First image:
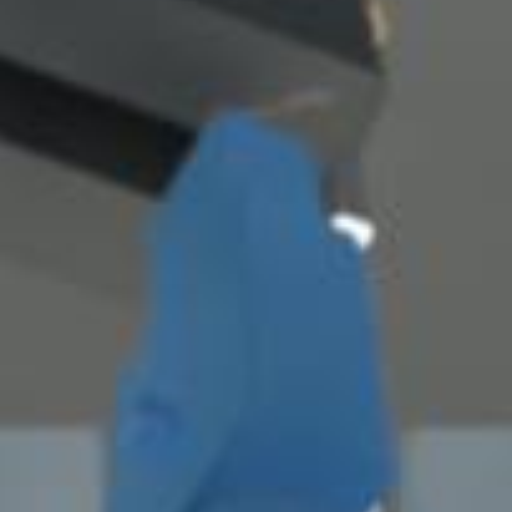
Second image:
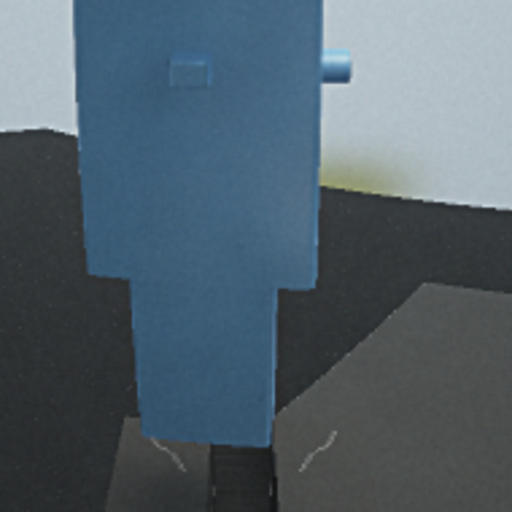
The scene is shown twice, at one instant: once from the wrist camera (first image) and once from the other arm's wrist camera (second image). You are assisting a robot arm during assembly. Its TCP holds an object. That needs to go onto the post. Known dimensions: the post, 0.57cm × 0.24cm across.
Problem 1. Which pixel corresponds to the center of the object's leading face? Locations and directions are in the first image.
(229, 189)

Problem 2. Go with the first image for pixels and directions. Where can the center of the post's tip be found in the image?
(336, 259)

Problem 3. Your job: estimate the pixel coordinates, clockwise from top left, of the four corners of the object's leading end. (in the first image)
(219, 101), (315, 147), (237, 275), (144, 230)

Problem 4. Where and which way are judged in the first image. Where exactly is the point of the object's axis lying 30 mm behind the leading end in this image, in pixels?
(241, 443)

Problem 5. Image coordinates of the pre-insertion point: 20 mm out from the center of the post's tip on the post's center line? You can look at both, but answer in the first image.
(357, 423)

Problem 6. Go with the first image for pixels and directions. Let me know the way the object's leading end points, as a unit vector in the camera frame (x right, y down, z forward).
[0.00, -0.33, 0.94]

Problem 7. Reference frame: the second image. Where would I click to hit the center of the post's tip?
(242, 371)

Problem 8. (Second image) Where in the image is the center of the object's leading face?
(210, 419)

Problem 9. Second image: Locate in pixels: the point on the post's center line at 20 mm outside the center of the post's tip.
(242, 184)

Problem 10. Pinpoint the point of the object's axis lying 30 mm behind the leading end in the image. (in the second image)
(203, 82)

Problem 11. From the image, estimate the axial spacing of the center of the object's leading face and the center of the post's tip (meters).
0.0016 m

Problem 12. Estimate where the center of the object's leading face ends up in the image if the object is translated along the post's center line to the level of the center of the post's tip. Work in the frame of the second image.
(210, 432)

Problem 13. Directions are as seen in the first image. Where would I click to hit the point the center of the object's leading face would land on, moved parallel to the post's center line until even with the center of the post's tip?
(228, 178)

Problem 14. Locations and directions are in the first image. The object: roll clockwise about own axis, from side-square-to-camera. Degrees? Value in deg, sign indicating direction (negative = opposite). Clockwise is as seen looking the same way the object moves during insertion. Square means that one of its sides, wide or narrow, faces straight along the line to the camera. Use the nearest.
31

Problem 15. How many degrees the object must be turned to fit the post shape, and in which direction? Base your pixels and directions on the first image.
5° counterclockwise

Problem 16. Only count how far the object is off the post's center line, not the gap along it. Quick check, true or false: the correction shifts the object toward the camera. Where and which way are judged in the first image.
False

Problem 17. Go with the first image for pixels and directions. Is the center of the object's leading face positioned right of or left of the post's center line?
left

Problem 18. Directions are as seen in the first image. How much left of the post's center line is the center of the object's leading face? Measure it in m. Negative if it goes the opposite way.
0.0064

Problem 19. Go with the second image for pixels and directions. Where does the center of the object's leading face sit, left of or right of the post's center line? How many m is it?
left, 0.0028 m

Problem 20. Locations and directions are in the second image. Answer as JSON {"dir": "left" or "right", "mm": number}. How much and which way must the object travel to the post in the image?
{"dir": "right", "mm": 2.8}
